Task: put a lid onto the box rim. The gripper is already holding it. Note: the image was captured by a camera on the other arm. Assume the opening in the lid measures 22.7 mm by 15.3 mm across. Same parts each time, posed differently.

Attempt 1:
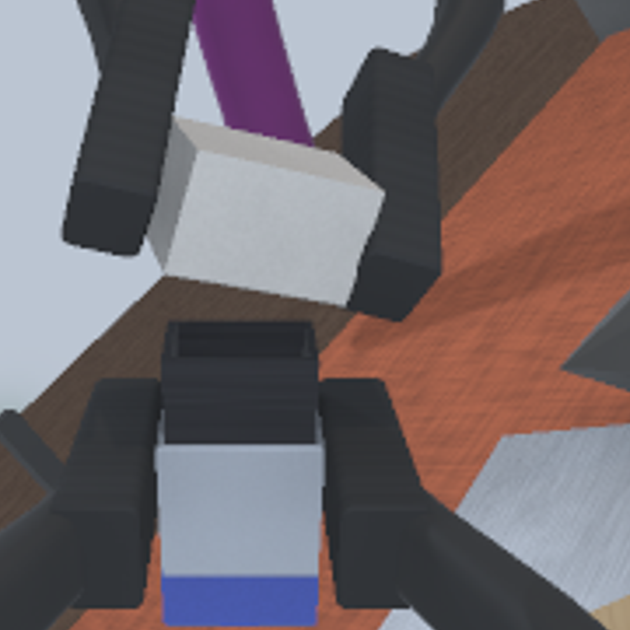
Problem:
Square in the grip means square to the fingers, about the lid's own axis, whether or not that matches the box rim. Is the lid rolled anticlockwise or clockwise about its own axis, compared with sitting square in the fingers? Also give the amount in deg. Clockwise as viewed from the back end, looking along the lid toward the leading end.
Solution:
anticlockwise, 10.2°
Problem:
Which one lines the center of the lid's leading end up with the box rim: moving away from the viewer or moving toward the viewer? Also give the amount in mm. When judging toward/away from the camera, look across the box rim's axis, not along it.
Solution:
toward, 2.6 mm
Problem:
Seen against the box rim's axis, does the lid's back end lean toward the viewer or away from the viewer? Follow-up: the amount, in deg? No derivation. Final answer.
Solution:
away, 0.7°
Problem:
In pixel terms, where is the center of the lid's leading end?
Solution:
(239, 265)
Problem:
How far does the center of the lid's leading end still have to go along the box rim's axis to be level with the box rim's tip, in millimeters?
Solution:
10.0 mm

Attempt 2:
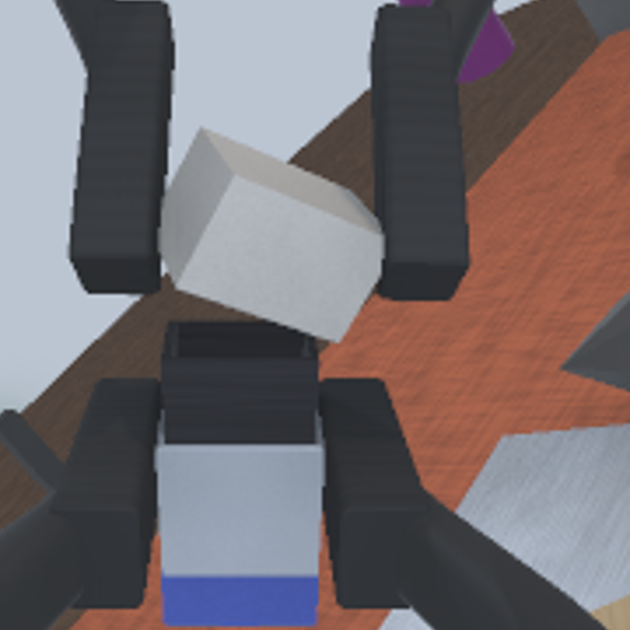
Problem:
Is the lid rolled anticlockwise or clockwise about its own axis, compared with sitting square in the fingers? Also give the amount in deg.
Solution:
anticlockwise, 19.2°
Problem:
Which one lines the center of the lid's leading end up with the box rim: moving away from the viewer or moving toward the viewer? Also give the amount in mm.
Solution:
toward, 3.1 mm
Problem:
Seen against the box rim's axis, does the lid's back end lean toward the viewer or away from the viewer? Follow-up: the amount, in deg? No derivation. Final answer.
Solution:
toward, 0.6°
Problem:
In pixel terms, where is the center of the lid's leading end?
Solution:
(241, 285)
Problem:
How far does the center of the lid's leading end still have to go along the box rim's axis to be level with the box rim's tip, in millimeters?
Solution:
6.8 mm

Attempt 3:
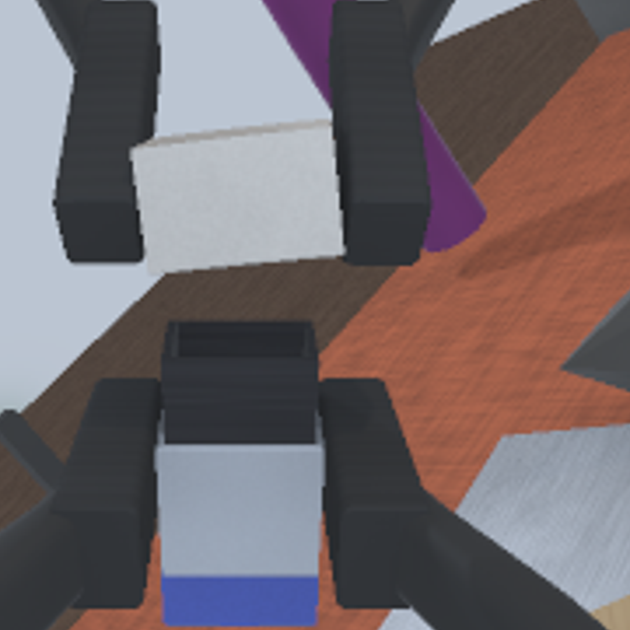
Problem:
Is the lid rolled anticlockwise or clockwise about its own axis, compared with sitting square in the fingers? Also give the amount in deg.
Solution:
clockwise, 3.3°
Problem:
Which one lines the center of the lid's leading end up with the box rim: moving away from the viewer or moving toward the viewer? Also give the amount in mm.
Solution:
toward, 3.7 mm
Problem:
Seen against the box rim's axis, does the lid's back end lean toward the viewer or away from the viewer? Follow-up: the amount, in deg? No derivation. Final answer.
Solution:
away, 7.6°
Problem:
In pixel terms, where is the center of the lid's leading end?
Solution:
(249, 251)
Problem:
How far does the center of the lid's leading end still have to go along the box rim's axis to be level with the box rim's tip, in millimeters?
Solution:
11.6 mm
